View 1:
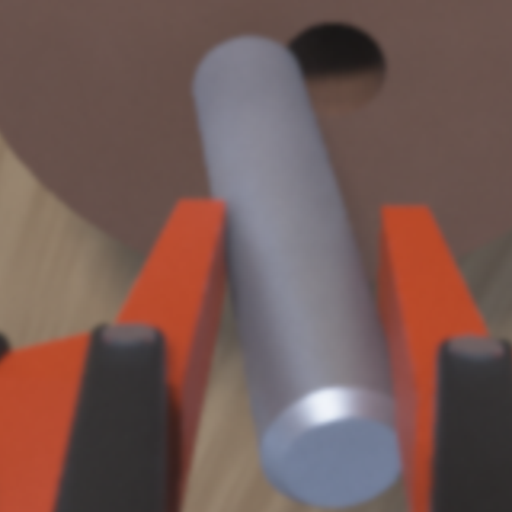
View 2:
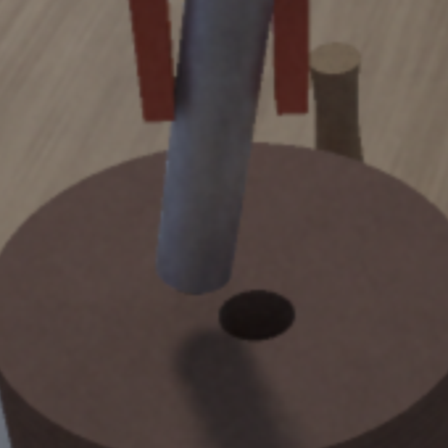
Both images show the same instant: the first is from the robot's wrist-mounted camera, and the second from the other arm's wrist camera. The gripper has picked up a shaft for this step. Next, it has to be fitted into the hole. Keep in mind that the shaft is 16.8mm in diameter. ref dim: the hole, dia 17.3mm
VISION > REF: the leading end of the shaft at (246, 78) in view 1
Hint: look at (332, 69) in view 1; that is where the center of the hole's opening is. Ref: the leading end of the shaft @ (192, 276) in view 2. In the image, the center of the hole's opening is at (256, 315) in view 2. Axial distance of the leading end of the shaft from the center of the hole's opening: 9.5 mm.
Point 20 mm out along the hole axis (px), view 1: (333, 134)
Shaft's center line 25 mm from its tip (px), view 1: (267, 164)
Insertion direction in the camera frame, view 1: [0.06, -0.52, 0.85]
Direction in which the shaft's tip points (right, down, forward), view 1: [-0.11, -0.51, 0.85]
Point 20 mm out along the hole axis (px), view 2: (253, 243)
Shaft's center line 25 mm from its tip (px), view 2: (205, 181)
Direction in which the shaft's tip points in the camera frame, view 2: [-0.13, 0.69, 0.71]
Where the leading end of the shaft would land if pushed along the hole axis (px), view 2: (195, 309)
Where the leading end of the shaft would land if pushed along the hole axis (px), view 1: (248, 50)
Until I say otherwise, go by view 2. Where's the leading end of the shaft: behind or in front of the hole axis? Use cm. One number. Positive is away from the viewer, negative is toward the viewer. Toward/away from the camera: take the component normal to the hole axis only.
0.34
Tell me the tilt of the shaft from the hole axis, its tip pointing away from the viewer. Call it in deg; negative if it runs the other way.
-1
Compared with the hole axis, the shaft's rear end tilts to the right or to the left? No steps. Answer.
Right
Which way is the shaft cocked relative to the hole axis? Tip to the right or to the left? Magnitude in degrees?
10 deg left
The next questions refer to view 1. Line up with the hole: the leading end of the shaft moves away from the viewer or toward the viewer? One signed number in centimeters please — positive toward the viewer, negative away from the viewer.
-0.29
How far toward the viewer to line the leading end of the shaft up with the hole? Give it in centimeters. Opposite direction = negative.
-0.29
